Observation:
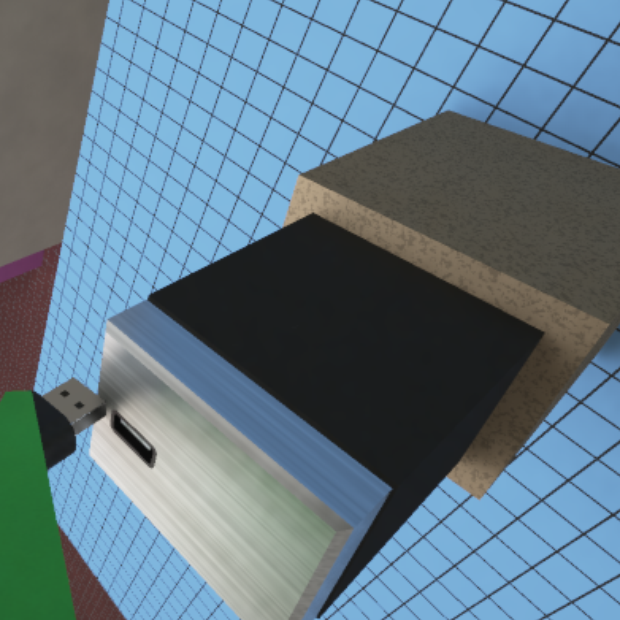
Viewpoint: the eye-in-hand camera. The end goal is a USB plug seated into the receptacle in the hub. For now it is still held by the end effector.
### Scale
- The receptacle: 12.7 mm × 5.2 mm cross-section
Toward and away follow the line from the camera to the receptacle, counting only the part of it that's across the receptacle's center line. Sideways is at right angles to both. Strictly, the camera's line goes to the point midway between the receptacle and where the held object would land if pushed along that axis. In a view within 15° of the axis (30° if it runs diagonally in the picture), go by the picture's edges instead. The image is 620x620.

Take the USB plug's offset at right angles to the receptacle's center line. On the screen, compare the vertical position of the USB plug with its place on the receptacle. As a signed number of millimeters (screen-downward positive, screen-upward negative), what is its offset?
-13 mm
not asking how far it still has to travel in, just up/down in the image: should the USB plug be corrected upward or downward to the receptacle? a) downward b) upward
a
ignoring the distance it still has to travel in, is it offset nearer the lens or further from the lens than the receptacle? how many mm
further from the lens, 7 mm
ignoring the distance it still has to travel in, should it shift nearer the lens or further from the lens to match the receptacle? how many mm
nearer the lens, 7 mm
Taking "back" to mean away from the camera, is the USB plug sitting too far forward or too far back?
too far back
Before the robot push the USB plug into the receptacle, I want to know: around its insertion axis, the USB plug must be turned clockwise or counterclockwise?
Clockwise
